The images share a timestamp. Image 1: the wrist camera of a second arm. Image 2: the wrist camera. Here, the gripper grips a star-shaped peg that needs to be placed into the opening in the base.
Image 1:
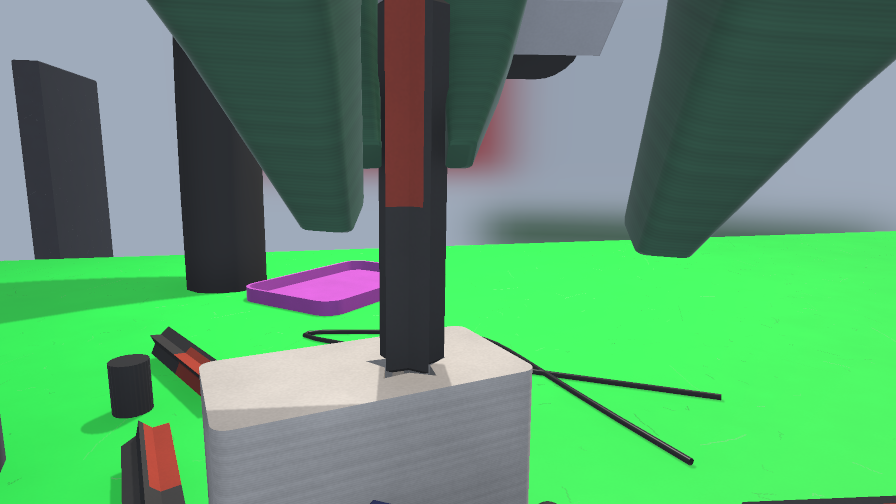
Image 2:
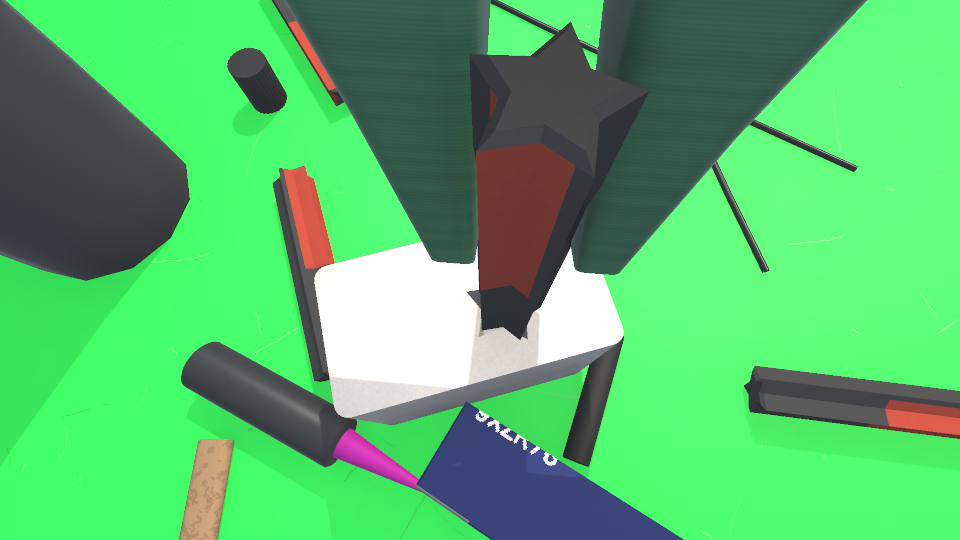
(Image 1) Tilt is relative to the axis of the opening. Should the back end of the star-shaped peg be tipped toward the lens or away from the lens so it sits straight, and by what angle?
Away from the lens, 2°
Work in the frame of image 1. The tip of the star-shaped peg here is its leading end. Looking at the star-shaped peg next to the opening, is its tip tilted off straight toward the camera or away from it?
Its tip is tilted off away from the camera.
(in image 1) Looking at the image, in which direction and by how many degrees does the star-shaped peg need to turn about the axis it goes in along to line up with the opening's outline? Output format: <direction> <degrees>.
counterclockwise 12
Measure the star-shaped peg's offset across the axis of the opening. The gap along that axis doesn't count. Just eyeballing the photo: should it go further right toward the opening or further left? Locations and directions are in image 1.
It should go further left.
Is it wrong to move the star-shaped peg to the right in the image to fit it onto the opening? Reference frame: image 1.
Yes
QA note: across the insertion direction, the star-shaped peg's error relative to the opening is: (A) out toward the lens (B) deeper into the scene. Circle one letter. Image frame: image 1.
A
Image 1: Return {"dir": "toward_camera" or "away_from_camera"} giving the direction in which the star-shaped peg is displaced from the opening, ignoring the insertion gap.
{"dir": "toward_camera"}
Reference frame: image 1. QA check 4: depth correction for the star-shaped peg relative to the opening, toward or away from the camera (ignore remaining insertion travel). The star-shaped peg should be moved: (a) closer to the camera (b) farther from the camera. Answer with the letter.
b
